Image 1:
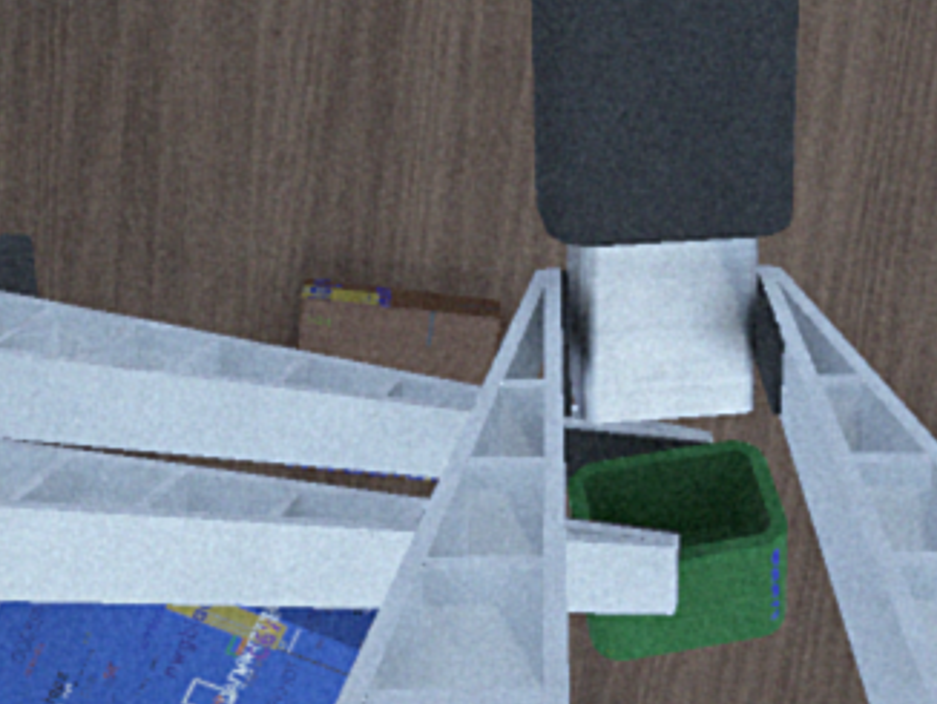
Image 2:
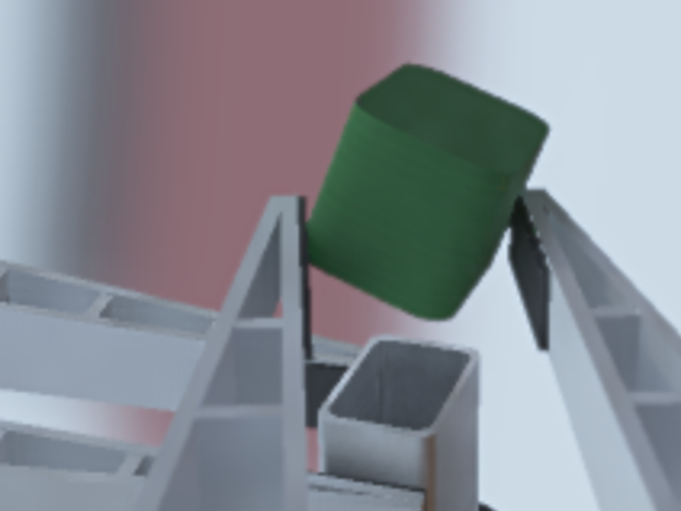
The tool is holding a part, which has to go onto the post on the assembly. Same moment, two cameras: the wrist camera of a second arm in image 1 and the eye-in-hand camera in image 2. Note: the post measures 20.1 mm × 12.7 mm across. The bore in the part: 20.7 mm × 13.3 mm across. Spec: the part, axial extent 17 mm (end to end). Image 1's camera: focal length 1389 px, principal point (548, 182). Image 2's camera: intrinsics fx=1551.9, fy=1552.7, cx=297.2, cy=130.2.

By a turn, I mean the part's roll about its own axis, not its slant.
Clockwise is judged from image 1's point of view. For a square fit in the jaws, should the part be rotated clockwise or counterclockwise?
clockwise

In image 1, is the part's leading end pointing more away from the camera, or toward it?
toward
